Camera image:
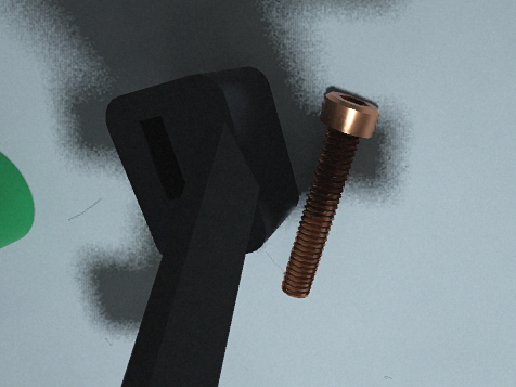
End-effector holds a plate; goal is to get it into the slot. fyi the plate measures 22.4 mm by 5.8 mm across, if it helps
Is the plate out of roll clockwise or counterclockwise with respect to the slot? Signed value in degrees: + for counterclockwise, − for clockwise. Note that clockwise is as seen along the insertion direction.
-2.4
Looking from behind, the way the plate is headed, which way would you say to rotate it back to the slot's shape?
Counterclockwise.
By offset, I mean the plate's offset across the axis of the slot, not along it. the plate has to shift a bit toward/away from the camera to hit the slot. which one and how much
away, 26.8 mm
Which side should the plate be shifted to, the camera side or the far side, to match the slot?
The far side, 26.8 mm.
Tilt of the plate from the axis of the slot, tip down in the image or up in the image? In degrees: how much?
29.0 degrees up
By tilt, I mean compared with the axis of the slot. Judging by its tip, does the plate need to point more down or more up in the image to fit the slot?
down
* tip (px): (233, 158)
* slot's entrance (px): (164, 159)
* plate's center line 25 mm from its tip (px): (215, 229)
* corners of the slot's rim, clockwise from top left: (138, 121), (159, 115), (189, 196), (168, 200)
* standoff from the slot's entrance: 13.2 mm
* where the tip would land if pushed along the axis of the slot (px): (250, 148)
